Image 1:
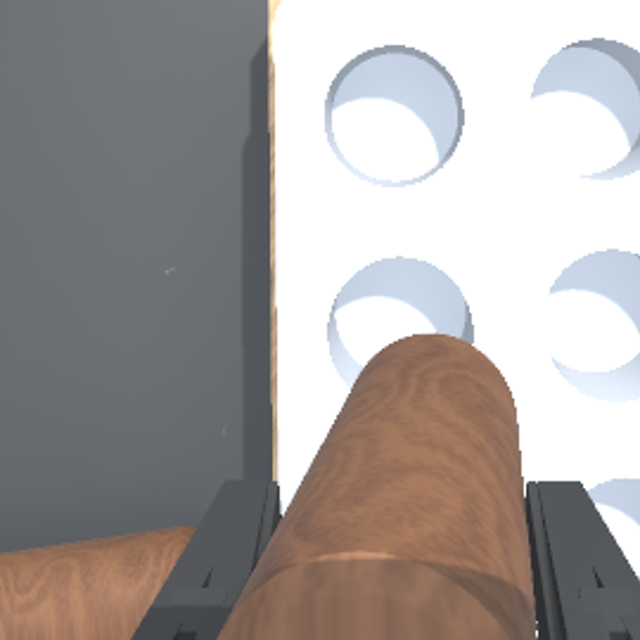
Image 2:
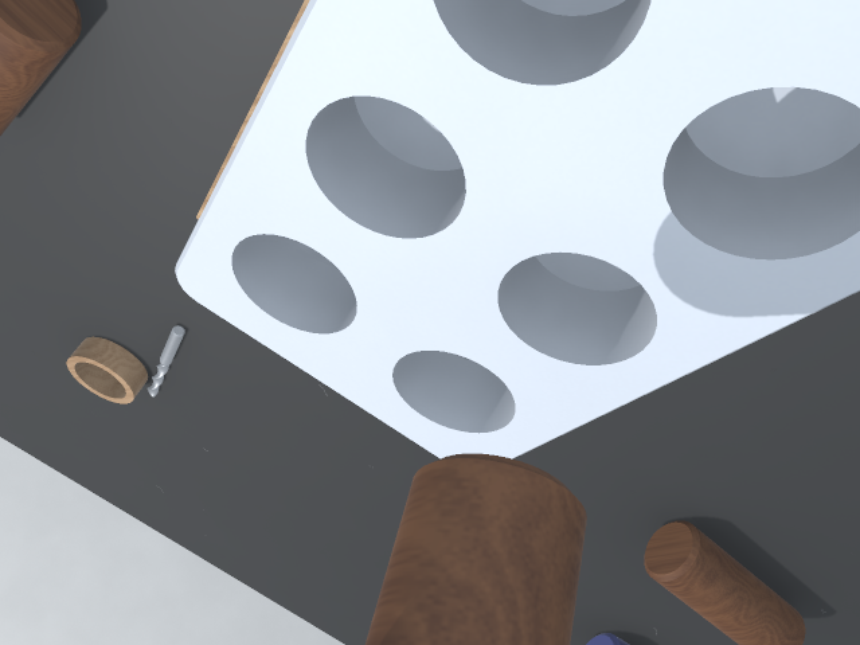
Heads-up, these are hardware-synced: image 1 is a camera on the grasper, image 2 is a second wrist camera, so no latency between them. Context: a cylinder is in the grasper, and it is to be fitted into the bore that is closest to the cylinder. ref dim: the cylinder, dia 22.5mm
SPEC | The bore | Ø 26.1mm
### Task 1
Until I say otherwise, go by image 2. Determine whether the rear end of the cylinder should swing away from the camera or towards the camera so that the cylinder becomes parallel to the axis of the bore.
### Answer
towards
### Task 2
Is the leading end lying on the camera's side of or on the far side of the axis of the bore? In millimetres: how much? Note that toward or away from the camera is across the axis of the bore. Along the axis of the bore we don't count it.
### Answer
camera's side, 4.2 mm
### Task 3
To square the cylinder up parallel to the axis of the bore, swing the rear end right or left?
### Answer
left
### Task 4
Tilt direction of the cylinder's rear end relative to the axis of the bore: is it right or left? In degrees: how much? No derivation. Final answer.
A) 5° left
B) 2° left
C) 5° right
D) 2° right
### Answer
C
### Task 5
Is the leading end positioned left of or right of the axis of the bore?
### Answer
left
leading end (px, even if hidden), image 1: [432, 418]
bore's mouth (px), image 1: [400, 332]
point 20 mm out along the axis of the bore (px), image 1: [400, 364]
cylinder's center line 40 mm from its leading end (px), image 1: [400, 577]
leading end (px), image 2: [500, 491]
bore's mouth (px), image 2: [574, 312]
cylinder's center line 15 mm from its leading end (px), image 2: [475, 607]
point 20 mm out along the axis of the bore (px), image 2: [545, 409]
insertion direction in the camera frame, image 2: [0.33, -0.72, 0.61]
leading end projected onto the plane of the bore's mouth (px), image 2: [563, 291]
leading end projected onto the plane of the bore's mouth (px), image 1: [425, 345]
